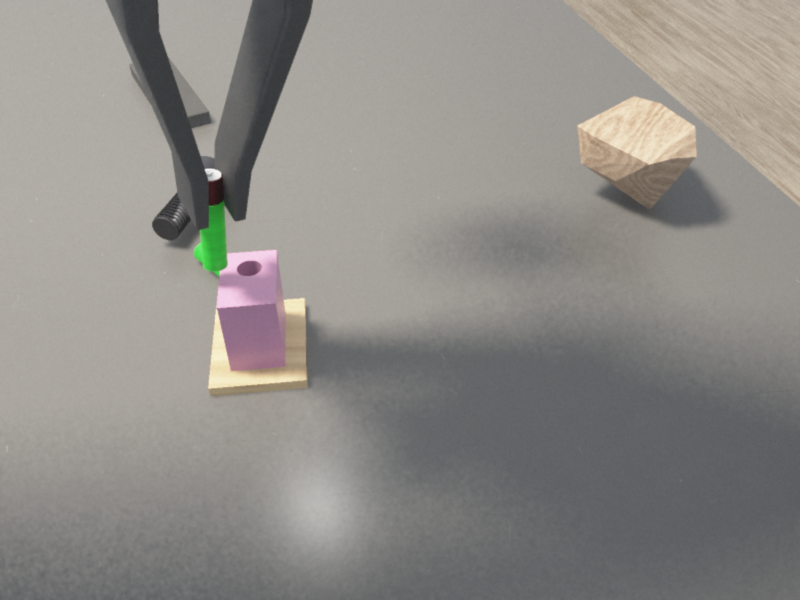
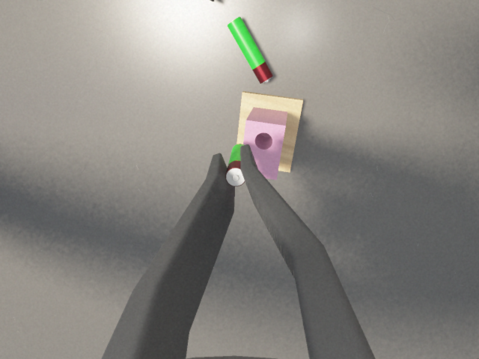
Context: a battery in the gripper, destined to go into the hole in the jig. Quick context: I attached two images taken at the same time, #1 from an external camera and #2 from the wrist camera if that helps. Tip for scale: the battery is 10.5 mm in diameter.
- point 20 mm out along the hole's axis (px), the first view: (242, 231)
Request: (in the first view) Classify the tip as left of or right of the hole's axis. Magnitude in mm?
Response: left, 14 mm
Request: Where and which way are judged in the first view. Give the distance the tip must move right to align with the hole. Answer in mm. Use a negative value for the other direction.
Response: 14
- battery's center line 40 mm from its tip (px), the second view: (236, 174)
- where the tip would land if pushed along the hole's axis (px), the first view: (218, 279)
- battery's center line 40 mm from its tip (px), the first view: (209, 183)
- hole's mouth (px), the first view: (249, 268)
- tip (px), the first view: (215, 265)
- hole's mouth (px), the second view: (263, 141)
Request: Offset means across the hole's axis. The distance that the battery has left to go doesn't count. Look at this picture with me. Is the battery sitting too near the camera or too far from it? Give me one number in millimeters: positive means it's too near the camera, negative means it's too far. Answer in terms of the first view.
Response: +4 mm
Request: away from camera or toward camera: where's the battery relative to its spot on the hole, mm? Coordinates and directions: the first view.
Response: toward camera, 4 mm
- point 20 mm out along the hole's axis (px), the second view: (260, 151)
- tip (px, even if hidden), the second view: (240, 151)
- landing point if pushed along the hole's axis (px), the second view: (242, 147)
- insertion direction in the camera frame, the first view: [0.01, 0.75, 0.66]
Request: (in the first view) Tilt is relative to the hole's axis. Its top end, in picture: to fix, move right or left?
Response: left
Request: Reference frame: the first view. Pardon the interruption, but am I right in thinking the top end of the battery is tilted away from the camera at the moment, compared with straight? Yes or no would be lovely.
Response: Yes
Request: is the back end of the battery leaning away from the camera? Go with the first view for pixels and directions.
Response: yes
